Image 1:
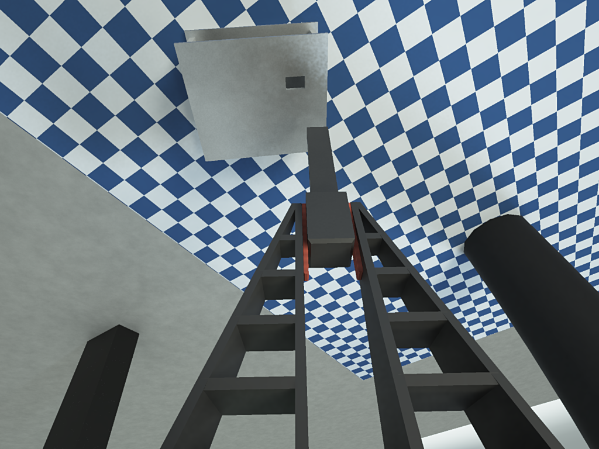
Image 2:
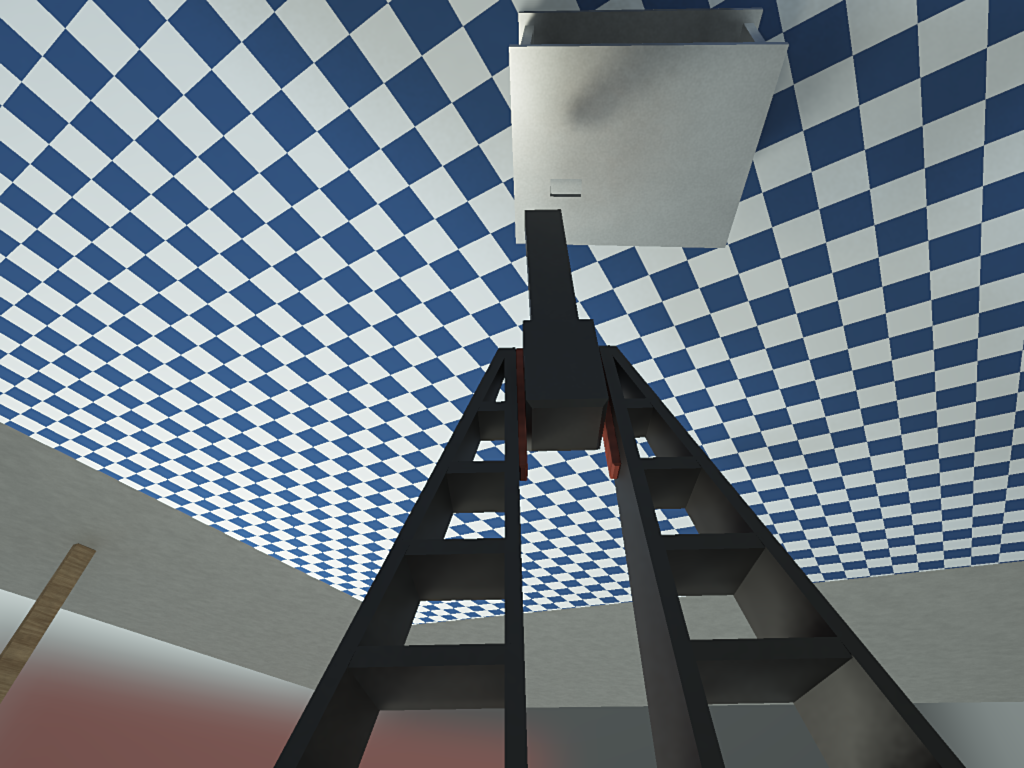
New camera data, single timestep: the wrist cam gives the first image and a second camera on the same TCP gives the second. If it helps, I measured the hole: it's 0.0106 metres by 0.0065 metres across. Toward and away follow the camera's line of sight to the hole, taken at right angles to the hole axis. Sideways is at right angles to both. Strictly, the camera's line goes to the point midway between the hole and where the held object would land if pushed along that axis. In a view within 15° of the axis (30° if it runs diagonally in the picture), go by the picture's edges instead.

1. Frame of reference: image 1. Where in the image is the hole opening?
(295, 82)

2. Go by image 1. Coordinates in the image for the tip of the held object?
(317, 132)

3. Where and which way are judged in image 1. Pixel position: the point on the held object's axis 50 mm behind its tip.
(324, 200)

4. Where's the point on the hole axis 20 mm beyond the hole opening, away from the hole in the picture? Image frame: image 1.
(299, 95)

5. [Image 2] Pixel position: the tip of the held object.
(542, 218)

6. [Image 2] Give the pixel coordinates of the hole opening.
(565, 188)

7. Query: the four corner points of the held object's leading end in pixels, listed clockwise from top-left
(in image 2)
(526, 210), (559, 209), (558, 226), (526, 227)

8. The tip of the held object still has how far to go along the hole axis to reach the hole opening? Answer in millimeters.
37.8 mm

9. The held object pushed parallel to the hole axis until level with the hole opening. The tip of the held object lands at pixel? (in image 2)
(548, 154)

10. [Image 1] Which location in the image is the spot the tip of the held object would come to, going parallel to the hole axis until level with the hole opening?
(306, 103)

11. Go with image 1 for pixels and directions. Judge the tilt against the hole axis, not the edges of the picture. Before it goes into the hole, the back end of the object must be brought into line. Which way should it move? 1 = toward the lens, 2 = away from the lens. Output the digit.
1

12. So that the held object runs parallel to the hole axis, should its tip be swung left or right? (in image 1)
Left

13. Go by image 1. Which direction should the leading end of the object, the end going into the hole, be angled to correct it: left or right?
left

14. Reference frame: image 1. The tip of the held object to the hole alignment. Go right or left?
Left

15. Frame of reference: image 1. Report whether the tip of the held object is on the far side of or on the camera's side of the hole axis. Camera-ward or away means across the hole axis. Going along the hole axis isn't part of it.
Far side

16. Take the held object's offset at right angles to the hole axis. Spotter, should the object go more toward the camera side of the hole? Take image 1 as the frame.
Yes

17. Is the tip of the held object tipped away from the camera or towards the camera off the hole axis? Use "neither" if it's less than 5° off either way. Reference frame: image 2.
neither

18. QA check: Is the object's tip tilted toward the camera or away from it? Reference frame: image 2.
The tip is tilted 4° away from the camera.
